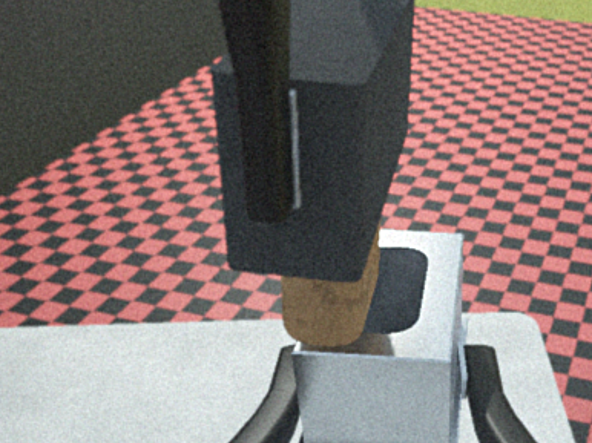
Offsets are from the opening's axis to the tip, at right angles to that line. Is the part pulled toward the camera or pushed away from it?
pulled
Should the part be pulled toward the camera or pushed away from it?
pushed
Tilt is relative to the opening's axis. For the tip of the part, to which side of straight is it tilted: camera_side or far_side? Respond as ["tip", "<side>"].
["tip", "camera_side"]
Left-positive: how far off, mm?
10 mm
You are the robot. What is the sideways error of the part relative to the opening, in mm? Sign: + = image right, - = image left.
-10 mm
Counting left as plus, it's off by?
10 mm
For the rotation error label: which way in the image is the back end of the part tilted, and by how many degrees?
Right, 4°
